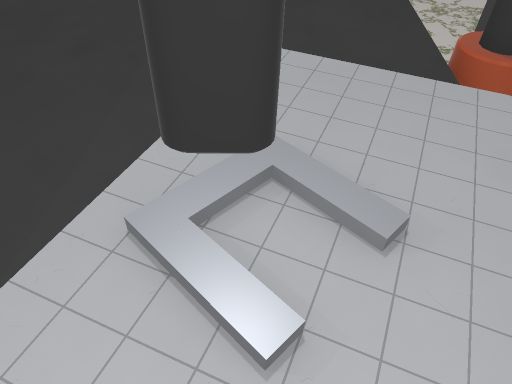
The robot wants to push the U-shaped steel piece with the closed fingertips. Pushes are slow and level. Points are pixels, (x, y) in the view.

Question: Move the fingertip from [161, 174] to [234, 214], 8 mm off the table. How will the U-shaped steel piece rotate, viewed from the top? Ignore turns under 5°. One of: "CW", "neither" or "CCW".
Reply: CCW
